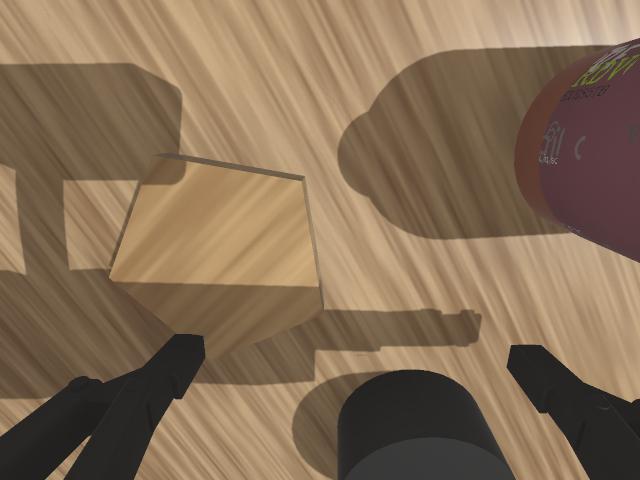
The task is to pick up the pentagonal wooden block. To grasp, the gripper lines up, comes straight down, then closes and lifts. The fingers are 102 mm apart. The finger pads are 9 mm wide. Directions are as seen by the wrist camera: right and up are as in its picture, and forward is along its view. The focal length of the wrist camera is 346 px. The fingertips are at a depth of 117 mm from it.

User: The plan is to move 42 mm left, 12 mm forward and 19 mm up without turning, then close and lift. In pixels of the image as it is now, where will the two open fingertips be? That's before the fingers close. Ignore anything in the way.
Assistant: (102, 286) and (374, 293)

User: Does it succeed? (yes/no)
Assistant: yes

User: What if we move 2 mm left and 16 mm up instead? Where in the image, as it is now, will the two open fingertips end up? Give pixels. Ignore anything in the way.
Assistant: (200, 300) and (502, 308)
